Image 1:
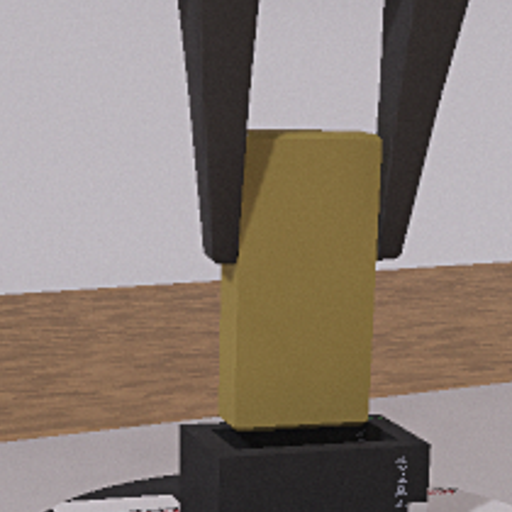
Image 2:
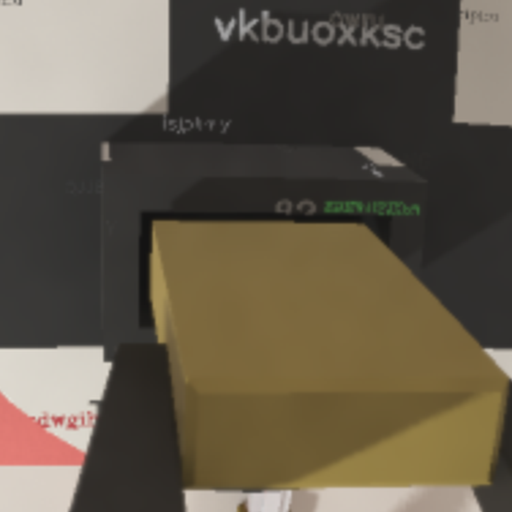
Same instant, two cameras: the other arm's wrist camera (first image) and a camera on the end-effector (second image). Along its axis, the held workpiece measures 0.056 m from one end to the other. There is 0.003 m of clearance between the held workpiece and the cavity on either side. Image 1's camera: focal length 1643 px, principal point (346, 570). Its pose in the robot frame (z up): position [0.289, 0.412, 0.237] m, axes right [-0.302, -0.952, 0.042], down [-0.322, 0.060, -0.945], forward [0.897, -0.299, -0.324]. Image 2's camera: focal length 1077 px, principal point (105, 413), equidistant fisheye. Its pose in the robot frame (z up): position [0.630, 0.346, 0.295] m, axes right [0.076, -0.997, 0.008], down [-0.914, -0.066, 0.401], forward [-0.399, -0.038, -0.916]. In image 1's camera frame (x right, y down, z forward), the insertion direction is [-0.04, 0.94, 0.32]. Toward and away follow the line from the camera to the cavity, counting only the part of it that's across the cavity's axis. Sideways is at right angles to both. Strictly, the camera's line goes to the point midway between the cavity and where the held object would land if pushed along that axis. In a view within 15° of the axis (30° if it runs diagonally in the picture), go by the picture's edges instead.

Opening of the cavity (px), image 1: (304, 434)
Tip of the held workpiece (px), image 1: (293, 423)
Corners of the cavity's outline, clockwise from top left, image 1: (209, 429), (367, 420), (398, 439), (235, 449)
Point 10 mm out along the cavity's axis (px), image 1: (305, 384)
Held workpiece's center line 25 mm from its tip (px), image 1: (297, 297)
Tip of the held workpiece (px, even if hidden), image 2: (257, 258)
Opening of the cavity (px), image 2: (265, 271)
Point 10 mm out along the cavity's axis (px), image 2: (277, 293)
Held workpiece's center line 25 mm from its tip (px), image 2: (289, 318)
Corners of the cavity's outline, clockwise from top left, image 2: (139, 211), (391, 215), (382, 329), (138, 328)
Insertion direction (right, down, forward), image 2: [-0.01, -0.40, 0.92]
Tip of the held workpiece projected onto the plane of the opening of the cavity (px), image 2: (255, 254)
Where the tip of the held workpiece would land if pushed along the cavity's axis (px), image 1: (293, 431)

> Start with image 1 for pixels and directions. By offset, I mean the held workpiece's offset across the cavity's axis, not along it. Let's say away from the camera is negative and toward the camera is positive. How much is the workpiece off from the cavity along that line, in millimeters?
-2 mm

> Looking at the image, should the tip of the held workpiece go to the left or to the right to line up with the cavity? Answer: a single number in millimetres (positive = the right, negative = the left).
+2

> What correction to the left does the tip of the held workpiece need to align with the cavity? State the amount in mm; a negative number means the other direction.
-2
